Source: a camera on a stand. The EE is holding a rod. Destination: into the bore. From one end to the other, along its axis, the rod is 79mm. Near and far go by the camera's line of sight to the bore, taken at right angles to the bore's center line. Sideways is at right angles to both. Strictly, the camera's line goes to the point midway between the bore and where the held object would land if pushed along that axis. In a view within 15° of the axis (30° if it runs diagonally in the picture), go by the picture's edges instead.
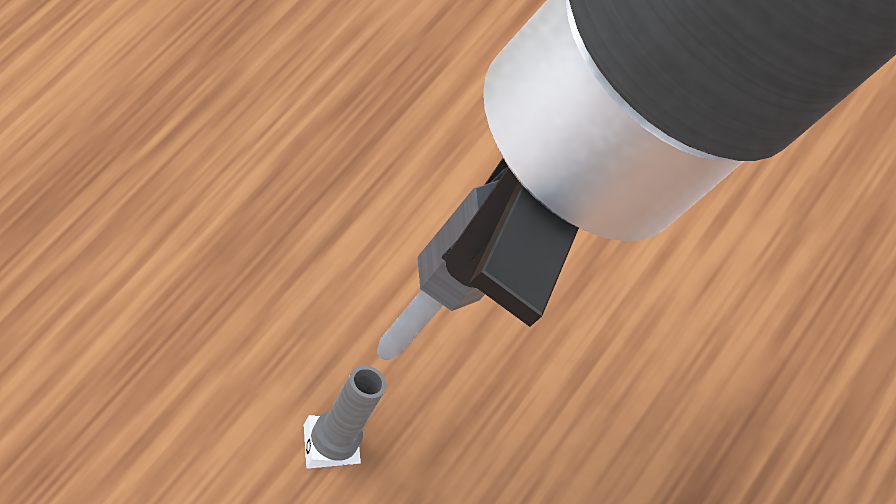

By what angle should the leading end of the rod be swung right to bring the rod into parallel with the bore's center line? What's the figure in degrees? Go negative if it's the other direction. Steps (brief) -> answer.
Leading end at (384, 352)
30 mm back along its center line: (427, 302)
If it were straight, that would be at (417, 296)
The difference has a component of 12.0 px right
At about 3.47 px/mm, that's 12.0 / 3.47 = 3.5 mm
Its tail end leans asin(3.5 / 30) = 7° that way, so its leading end points left
So: 7
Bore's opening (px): (368, 381)
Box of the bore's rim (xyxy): [354, 369, 382, 394]
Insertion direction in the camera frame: [-0.34, 0.59, 0.73]
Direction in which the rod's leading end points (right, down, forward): [-0.44, 0.52, 0.73]
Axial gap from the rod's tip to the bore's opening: 16.4 mm
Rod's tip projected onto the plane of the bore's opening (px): (367, 381)
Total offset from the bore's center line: 0.0 mm
